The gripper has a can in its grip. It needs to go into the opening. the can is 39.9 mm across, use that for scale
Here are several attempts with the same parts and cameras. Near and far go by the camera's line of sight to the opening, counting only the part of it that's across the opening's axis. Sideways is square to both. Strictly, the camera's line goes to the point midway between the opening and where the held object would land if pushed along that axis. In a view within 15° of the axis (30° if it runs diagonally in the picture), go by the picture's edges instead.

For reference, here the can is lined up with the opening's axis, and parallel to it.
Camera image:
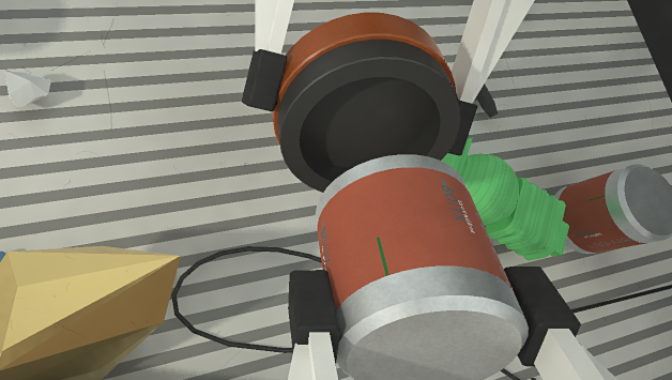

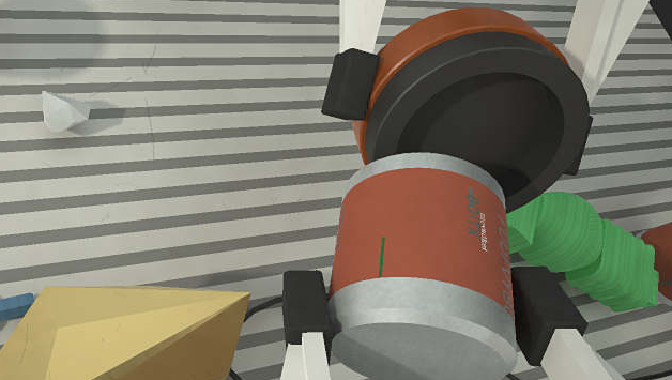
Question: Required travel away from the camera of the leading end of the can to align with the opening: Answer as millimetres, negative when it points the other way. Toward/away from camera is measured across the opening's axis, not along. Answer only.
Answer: -0.4

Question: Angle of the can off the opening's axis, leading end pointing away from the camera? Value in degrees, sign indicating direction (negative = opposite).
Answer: -5

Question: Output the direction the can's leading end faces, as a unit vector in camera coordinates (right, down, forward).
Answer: [0.23, -0.78, 0.59]

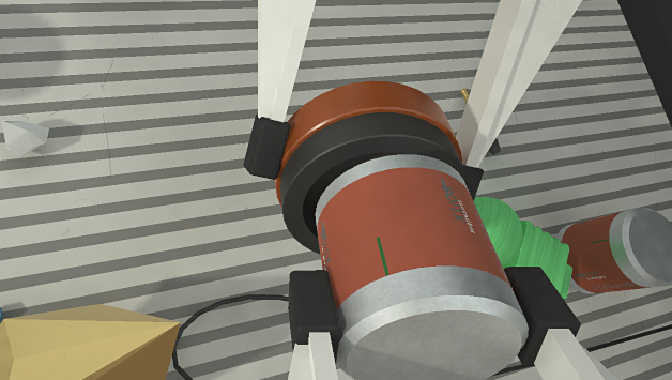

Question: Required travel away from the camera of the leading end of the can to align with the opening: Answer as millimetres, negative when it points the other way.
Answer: 12.3

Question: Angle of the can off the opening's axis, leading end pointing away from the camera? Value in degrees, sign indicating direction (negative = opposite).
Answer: 0

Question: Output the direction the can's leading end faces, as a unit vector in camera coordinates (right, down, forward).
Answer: [-0.01, -0.70, 0.71]

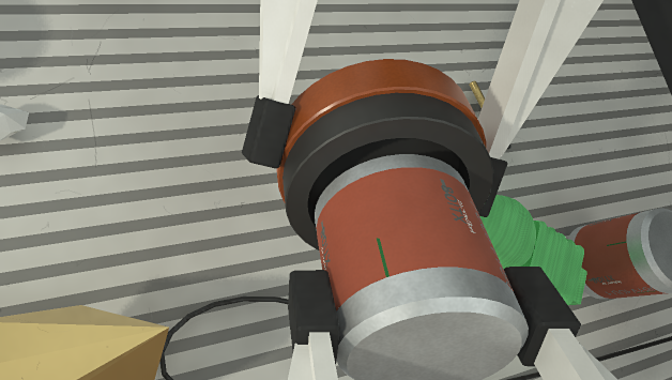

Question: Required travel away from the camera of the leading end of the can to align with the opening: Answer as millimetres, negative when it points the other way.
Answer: -0.6

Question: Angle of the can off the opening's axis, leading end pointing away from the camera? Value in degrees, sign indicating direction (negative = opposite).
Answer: -1

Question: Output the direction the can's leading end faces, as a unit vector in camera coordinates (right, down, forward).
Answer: [-0.02, -0.71, 0.71]

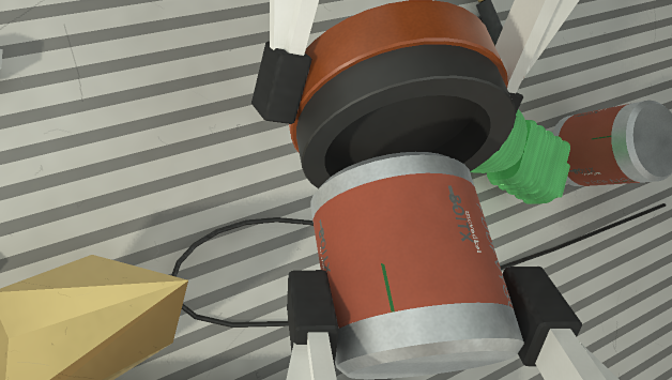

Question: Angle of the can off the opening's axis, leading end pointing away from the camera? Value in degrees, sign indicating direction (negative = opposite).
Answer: -4

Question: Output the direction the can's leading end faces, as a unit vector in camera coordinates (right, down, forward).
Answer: [-0.08, -0.89, 0.45]

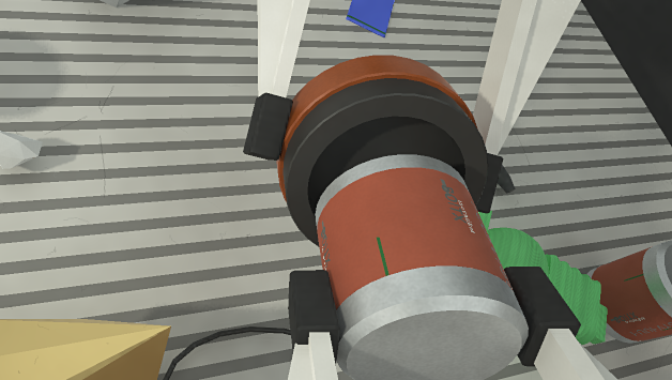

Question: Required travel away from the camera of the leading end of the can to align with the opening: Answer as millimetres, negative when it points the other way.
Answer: -2.2

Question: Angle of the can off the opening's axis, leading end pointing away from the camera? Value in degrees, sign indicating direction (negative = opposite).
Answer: -10

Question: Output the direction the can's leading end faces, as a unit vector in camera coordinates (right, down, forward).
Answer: [-0.01, -0.70, 0.71]

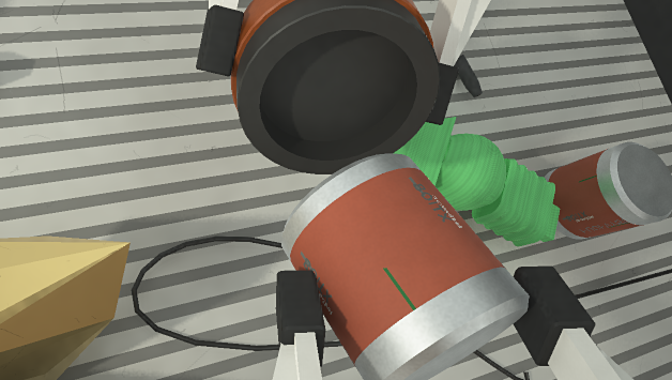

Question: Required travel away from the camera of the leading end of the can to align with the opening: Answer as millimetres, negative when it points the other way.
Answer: -13.5

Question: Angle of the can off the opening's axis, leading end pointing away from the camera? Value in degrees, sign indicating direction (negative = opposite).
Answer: -18

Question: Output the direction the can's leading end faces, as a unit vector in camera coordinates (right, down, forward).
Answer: [-0.45, -0.73, 0.51]
